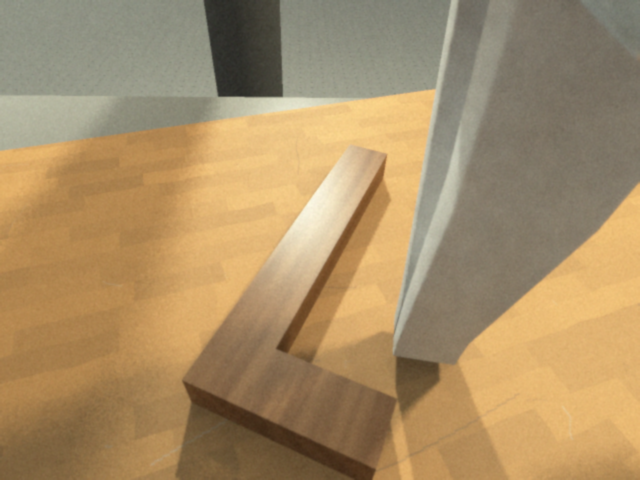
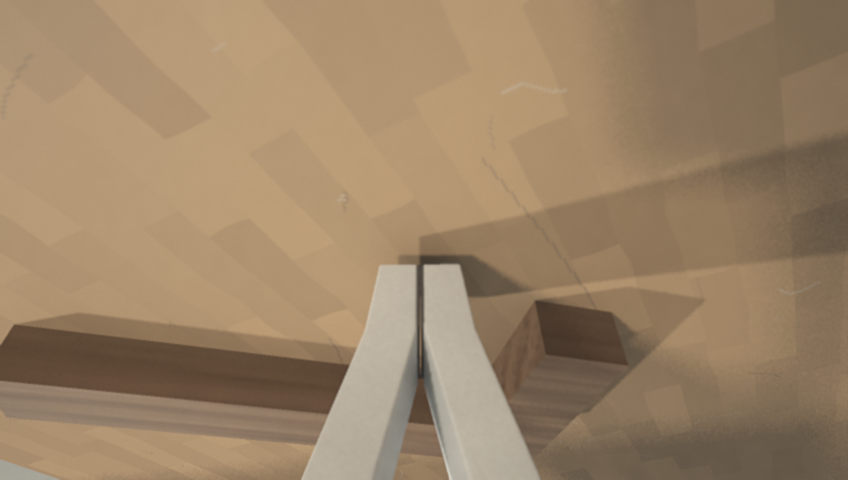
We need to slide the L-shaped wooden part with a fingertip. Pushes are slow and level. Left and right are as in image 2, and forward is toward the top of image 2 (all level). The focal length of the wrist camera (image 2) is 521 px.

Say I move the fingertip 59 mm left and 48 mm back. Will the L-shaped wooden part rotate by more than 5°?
Yes

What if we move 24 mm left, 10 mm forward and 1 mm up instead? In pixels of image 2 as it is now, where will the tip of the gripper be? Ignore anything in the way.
(301, 273)

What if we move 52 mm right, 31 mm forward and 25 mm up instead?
(773, 300)

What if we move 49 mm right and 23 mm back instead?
(611, 351)

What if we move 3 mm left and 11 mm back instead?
(407, 324)

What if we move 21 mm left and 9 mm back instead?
(332, 319)

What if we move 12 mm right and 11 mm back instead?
(469, 323)
